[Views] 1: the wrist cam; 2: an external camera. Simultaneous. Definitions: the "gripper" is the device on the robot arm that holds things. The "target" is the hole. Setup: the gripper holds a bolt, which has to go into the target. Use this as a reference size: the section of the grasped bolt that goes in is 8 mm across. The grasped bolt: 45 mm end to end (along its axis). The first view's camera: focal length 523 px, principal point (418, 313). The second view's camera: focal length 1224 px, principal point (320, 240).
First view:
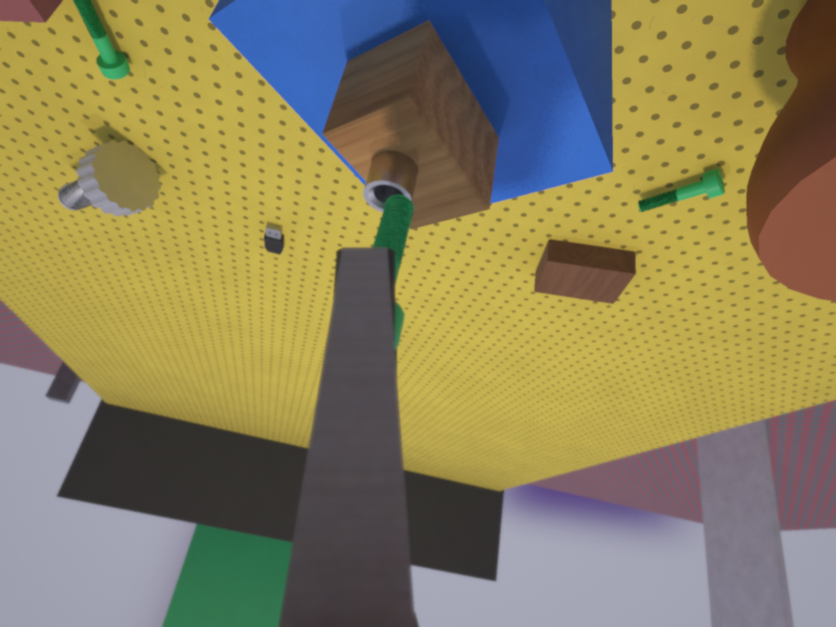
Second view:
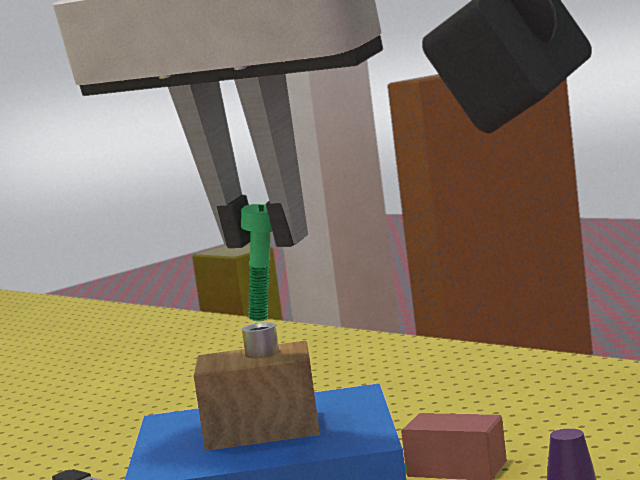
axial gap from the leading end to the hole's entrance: 4.8 mm
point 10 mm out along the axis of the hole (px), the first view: (380, 226)
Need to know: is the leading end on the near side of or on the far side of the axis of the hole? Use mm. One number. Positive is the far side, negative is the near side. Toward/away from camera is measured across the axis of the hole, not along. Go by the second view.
-5.7
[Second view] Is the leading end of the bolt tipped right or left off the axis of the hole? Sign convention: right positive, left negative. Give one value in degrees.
-9
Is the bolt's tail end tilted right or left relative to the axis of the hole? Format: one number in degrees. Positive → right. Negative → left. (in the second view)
+9
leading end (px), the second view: (257, 318)
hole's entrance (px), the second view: (258, 326)
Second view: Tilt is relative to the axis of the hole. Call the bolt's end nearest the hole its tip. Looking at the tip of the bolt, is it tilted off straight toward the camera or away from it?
Away
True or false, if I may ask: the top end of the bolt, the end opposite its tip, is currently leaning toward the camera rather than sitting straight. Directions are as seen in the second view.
True
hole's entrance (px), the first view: (387, 197)
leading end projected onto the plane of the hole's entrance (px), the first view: (403, 191)
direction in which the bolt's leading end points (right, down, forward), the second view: [-0.04, 0.96, 0.27]
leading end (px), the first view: (400, 205)
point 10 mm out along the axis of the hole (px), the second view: (255, 302)
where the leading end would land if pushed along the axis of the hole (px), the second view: (259, 330)
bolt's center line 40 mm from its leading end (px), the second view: (260, 220)
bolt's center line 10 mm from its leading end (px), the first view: (393, 230)
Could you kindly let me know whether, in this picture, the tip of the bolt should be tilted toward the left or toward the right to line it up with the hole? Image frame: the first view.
The tip should be tilted toward the left.
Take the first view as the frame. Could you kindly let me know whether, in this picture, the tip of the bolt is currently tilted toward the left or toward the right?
The tip is tilted toward the right.
